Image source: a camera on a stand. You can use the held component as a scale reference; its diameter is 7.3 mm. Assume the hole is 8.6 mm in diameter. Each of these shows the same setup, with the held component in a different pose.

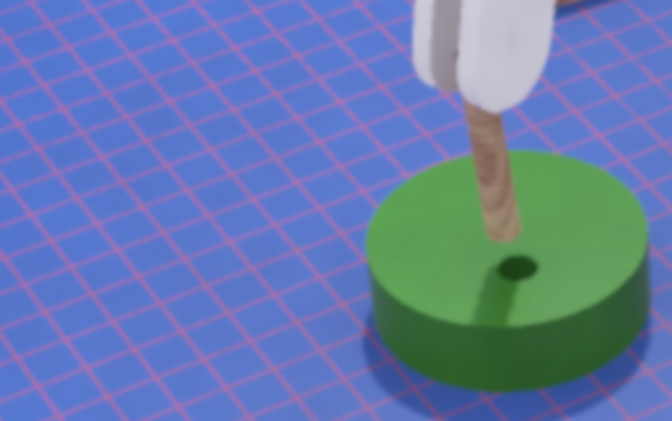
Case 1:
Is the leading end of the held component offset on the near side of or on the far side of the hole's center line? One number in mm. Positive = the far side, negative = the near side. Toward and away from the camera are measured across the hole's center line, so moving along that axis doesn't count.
+3

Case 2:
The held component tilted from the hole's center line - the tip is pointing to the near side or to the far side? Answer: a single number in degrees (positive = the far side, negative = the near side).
+4.2
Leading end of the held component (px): (503, 230)
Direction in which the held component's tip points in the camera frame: [0.06, 0.69, 0.72]

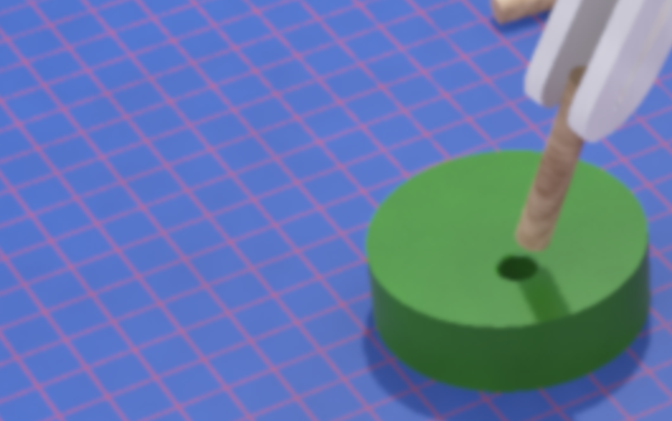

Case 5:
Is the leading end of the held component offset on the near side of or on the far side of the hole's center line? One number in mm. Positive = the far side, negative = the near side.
+1

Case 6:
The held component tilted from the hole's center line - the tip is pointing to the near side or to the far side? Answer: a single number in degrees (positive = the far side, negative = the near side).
+9.6
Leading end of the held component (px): (532, 238)
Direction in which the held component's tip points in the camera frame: [-0.29, 0.62, 0.73]

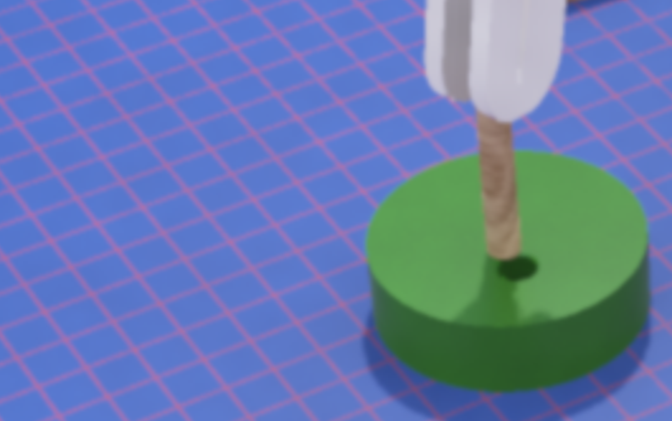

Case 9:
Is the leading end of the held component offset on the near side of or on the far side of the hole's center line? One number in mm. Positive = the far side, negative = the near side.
+6

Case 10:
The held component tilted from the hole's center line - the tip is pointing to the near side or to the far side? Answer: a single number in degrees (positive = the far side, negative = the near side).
0.0
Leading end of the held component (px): (504, 247)
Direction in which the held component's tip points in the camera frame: [0.00, 0.74, 0.67]

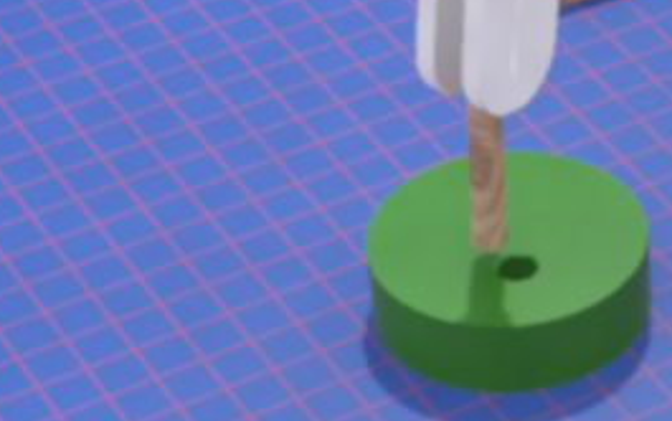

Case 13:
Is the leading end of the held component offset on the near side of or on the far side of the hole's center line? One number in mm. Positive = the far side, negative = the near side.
+4

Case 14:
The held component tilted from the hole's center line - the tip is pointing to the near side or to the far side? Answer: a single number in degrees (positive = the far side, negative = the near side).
+1.4
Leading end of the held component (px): (489, 239)
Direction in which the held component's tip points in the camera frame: [-0.04, 0.73, 0.68]

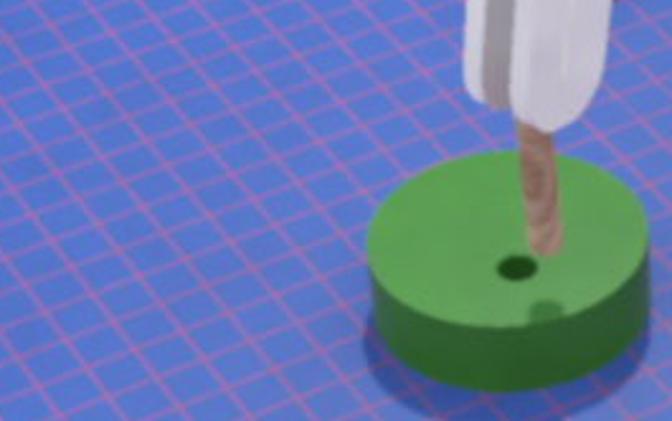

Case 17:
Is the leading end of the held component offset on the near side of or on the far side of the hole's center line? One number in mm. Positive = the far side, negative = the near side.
-8

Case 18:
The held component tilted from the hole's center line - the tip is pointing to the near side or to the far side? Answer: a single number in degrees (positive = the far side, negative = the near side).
+7.2
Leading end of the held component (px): (545, 243)
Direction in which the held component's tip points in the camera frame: [0.01, 0.65, 0.76]

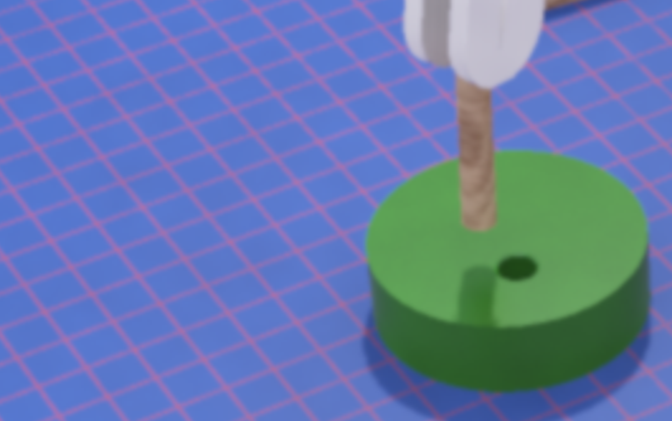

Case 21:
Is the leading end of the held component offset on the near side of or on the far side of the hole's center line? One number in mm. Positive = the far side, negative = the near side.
+4

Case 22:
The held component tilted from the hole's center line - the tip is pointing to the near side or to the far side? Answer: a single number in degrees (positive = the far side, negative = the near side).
-1.9
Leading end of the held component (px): (479, 220)
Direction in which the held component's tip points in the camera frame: [-0.03, 0.77, 0.64]

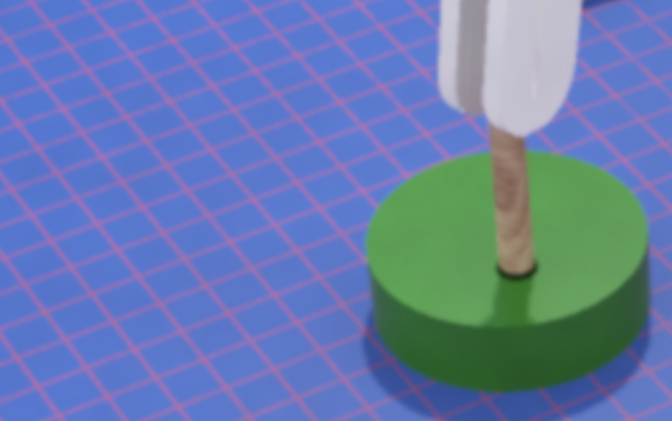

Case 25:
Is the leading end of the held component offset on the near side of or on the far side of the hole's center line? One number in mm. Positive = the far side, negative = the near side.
0

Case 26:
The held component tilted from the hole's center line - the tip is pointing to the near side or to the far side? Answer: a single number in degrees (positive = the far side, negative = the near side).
0.0
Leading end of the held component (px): (516, 262)
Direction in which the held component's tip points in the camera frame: [0.00, 0.74, 0.67]

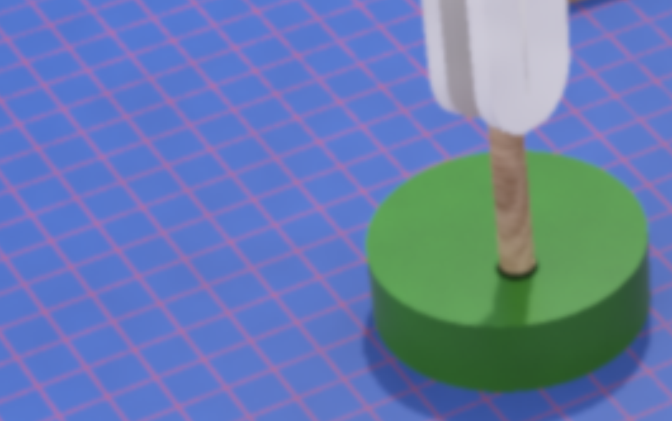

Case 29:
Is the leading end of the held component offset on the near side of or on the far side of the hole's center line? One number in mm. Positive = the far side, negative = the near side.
0

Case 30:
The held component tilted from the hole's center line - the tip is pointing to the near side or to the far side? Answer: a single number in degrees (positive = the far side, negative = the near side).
-0.7
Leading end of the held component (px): (517, 262)
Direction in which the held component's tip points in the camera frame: [0.01, 0.75, 0.66]
